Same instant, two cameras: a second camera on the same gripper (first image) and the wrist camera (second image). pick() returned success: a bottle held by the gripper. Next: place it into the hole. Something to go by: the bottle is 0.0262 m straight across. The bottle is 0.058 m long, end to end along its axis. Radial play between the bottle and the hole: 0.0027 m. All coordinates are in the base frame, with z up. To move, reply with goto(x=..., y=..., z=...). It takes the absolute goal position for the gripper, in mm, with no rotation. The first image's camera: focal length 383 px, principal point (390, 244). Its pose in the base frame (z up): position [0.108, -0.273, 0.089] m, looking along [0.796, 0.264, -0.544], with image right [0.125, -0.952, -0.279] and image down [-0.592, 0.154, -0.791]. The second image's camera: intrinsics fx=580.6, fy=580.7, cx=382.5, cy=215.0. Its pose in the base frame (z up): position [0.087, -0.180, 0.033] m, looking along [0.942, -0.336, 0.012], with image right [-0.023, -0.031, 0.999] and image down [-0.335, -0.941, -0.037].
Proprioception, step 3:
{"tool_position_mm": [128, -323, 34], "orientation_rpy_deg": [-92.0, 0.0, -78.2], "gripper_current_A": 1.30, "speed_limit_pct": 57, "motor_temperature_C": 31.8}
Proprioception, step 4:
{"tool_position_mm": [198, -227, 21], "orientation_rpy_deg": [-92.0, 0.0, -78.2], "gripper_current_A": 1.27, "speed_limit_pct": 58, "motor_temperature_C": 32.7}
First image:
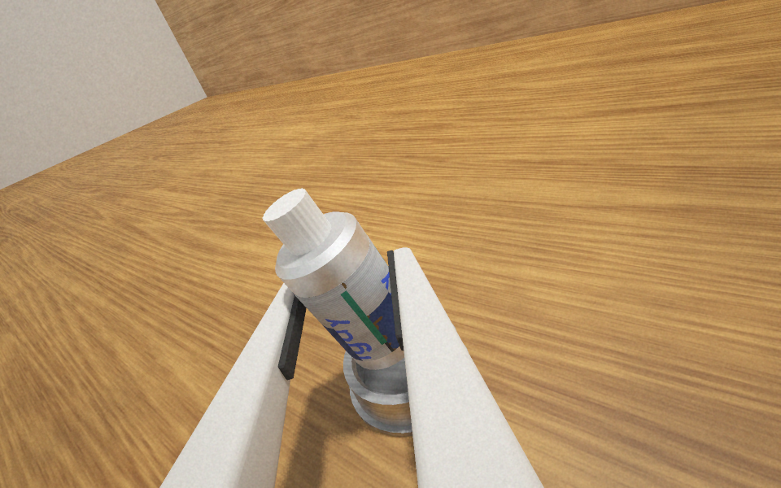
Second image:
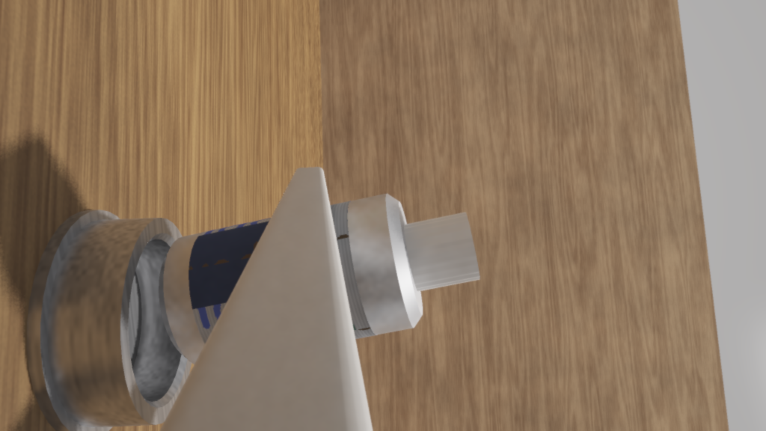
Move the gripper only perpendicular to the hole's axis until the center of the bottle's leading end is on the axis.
goto(x=196, y=-230, z=21)

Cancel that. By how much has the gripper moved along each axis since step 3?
[70, 96, -13]
